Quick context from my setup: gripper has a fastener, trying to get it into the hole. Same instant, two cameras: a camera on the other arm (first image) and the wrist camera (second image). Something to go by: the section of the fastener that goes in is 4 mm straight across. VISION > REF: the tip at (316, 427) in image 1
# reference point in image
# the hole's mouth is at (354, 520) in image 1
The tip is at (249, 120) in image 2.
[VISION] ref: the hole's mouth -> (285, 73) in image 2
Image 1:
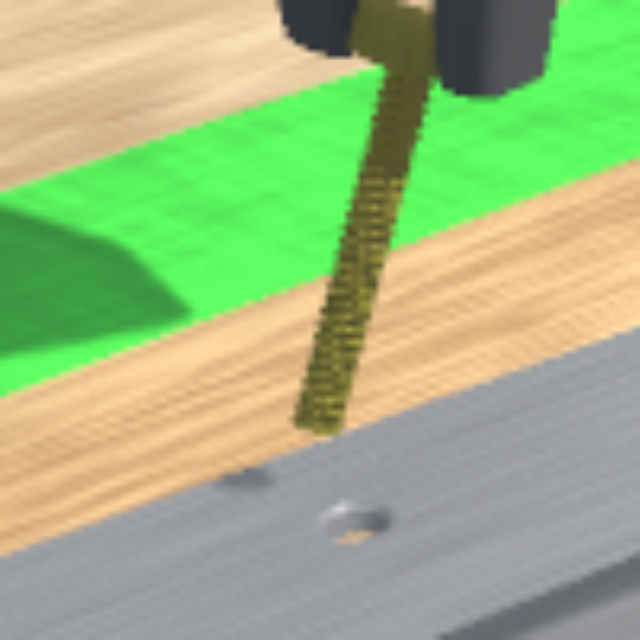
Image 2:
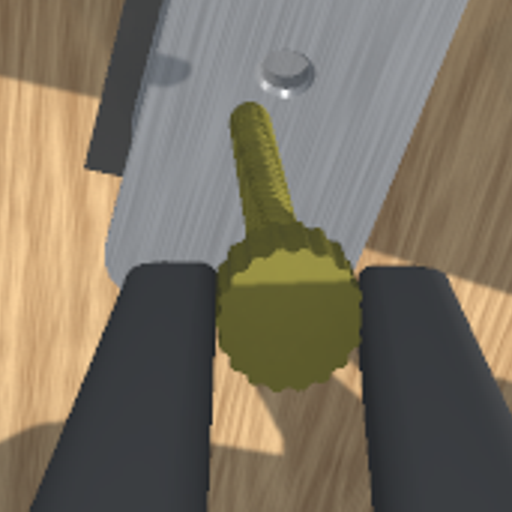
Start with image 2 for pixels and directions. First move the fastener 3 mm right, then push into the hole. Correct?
No. Tilt the fastener's back end 7° left and 20° farther from the camera, pivoting on its tip. Then make that move, and push it straight in.
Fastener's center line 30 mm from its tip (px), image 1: (417, 42)
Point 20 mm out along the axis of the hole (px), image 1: (330, 279)
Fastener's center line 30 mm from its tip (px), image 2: (287, 303)
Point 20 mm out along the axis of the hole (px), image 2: (281, 234)
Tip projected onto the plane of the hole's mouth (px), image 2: (252, 71)
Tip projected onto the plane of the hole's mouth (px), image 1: (325, 507)
